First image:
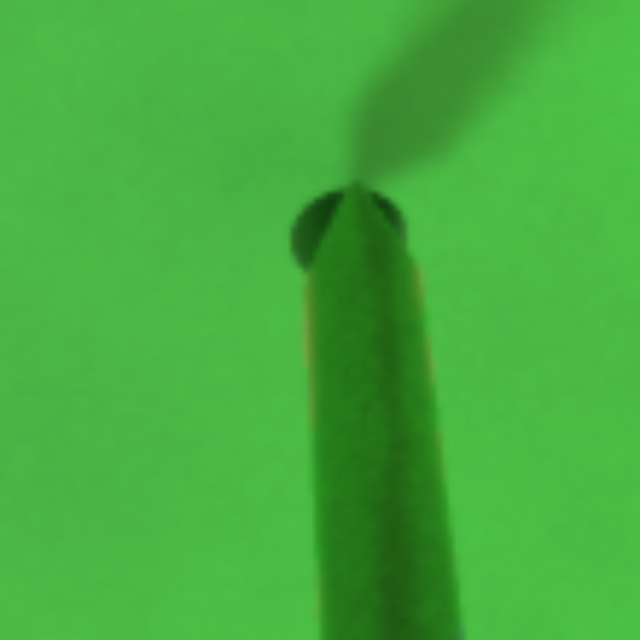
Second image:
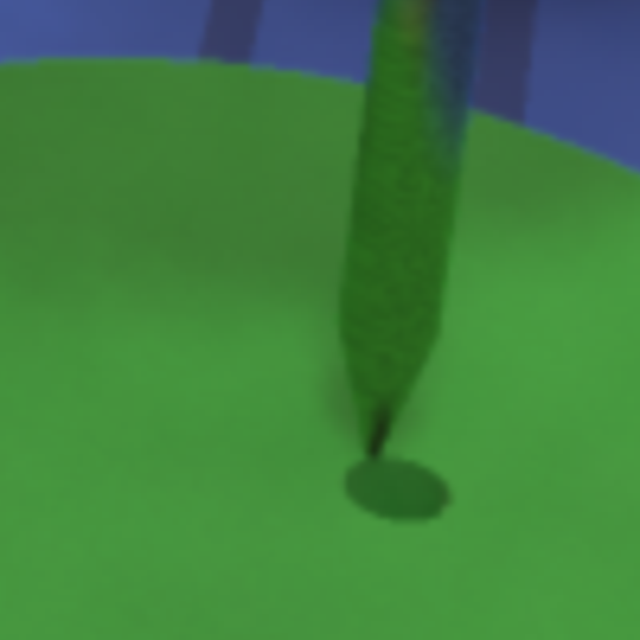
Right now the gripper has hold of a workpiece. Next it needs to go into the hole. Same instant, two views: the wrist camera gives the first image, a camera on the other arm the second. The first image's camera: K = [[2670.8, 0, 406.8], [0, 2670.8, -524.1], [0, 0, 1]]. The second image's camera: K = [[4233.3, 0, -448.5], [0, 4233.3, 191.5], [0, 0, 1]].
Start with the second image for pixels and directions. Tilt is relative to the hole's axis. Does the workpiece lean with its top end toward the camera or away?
away

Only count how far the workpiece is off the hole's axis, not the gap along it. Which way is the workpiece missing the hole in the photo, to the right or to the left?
It's missing it to the left.

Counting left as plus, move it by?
-2 mm

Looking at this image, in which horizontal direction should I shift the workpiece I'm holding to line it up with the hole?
To the right.

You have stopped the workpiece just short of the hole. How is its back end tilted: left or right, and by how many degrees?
Left, 3°

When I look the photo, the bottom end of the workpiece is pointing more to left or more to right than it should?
right

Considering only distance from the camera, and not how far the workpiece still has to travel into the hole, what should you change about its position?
Move it closer to the camera
